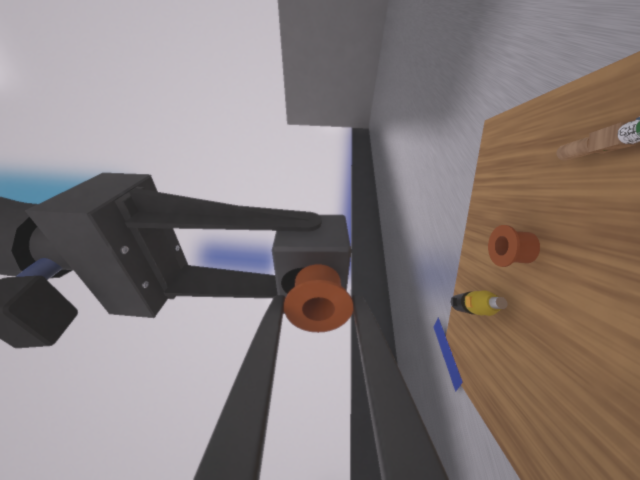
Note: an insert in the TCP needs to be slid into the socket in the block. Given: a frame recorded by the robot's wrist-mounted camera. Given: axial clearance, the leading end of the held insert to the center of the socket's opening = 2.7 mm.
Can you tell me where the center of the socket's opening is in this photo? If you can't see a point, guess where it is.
(304, 284)
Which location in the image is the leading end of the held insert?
(317, 282)
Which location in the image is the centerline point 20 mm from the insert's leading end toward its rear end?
(318, 306)
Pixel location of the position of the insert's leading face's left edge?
(295, 282)
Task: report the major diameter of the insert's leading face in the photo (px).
45 px
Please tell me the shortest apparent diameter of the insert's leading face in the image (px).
34 px
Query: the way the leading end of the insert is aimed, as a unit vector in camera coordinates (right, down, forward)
[-0.01, -0.48, 0.87]
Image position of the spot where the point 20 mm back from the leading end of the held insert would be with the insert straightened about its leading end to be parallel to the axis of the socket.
(317, 309)
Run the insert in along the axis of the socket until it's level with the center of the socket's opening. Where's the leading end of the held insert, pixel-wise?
(317, 279)
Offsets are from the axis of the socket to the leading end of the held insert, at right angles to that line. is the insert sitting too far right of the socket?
yes
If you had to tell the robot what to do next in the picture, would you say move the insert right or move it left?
I'd say move it left.
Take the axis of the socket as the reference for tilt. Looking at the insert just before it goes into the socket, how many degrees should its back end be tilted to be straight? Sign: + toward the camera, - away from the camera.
-6.9°
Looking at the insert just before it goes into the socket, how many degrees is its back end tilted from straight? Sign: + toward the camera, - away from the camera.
+6.9°
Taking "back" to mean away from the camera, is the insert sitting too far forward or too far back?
too far forward
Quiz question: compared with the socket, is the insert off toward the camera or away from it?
Toward it
